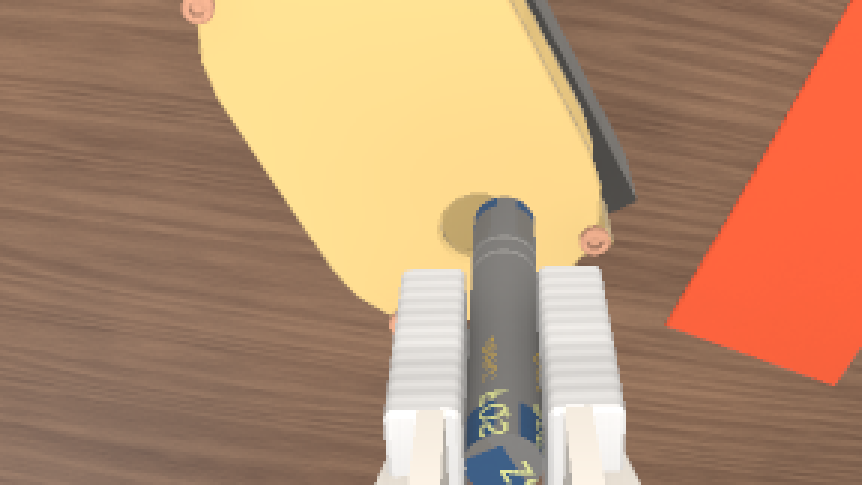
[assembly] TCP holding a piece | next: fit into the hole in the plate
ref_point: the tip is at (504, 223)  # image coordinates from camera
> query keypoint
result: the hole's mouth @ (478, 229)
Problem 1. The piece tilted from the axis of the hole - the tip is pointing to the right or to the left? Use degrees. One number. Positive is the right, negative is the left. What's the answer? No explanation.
+1

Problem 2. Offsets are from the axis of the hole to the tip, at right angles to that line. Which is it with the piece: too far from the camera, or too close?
Too close to the camera, 9.7 mm.

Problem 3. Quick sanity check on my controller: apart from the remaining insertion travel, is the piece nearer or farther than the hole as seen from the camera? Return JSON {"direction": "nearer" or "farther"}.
{"direction": "nearer"}

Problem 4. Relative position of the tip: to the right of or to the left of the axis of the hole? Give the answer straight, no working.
Right

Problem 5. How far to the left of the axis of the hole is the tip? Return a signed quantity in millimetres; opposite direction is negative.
-3.8

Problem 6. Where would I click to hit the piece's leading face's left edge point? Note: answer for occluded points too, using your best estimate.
(473, 223)

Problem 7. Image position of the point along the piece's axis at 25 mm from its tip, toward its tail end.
(503, 324)

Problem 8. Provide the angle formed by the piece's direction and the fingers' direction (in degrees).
4

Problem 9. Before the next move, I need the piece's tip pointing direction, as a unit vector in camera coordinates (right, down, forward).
[0.00, -0.57, 0.82]

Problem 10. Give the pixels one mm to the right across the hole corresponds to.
6.5

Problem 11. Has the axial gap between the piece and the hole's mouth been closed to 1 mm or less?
No

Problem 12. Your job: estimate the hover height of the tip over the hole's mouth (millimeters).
15.7

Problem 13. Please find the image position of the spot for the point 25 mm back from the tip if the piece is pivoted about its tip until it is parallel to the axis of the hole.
(509, 324)

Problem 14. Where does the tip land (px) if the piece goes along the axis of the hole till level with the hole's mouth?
(501, 171)
